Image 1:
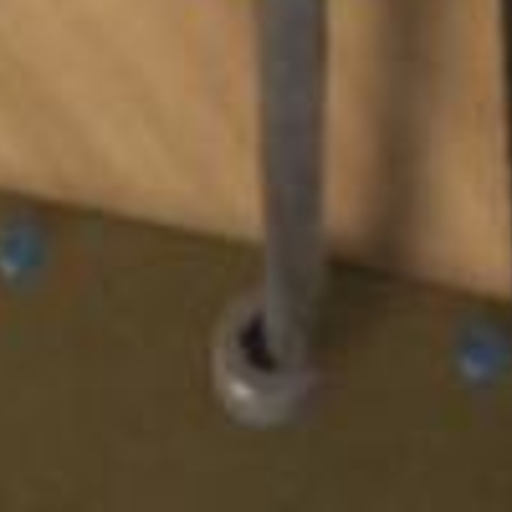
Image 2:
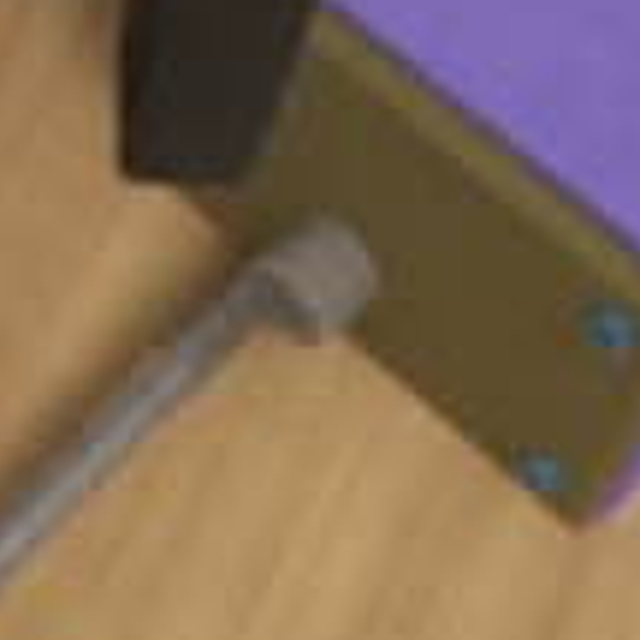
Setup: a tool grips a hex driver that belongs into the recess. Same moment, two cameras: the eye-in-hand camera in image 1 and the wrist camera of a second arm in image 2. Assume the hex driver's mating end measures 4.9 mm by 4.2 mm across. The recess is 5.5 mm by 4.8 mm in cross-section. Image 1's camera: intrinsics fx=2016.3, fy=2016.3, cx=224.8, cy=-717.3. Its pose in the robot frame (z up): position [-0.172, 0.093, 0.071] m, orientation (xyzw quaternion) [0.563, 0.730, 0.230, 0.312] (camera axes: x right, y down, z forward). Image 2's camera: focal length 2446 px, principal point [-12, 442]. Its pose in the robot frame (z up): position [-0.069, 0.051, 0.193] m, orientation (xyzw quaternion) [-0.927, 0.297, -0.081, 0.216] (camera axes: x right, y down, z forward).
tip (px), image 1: [296, 349]
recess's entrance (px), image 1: [269, 342]
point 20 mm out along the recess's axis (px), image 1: [279, 257]
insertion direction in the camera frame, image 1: [-0.02, 0.71, 0.70]
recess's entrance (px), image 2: [282, 307]
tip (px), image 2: [252, 295]
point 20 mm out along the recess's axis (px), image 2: [120, 454]
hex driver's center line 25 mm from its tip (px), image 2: [59, 490]
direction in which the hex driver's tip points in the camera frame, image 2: [0.67, -0.65, 0.35]
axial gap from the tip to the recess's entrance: 1.3 mm
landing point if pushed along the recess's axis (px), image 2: [262, 286]
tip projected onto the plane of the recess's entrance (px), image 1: [295, 354]
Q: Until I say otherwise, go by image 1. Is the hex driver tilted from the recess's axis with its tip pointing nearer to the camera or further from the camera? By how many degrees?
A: 0 deg
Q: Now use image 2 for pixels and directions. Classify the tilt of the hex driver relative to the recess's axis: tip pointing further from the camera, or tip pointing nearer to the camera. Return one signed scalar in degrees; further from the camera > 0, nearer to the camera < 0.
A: 1
